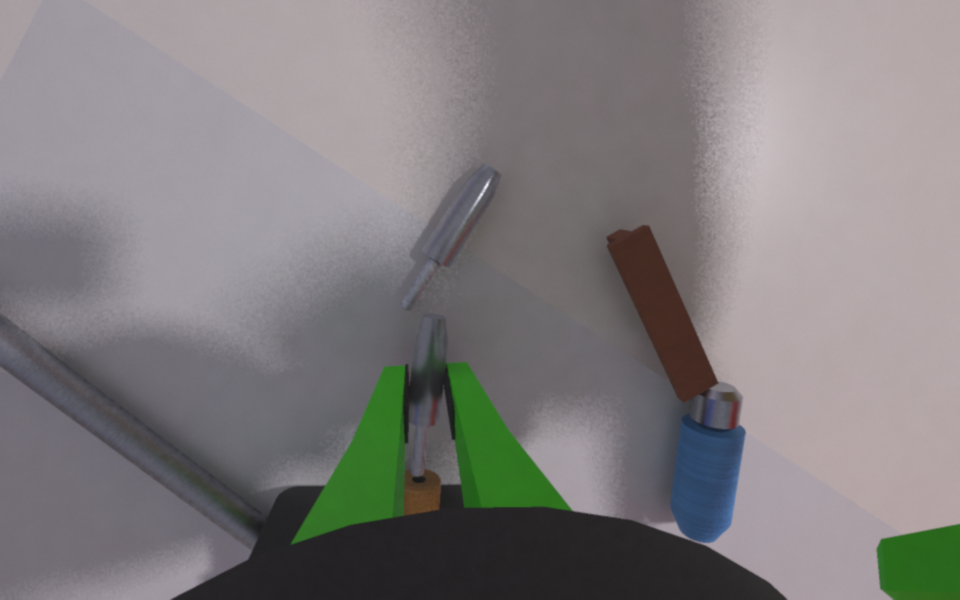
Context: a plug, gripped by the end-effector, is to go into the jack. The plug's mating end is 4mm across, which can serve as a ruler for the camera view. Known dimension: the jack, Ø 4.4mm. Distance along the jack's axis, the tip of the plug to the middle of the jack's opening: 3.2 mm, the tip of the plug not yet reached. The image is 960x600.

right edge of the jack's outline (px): [426, 479]
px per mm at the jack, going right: 3.2
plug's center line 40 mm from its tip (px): [430, 348]
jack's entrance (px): [419, 479]
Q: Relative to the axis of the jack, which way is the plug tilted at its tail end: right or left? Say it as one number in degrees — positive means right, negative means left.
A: 3.2
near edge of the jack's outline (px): [418, 483]
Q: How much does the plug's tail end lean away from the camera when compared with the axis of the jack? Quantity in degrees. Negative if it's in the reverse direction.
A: 0.3
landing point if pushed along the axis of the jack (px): [416, 483]
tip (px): [416, 474]
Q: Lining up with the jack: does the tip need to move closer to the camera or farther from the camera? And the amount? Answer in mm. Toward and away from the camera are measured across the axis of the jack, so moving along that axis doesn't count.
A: farther, 2.5 mm
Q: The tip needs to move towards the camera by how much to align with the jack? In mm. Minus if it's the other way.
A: -2.5
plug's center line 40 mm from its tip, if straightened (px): [423, 348]
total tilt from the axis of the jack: 3.3°
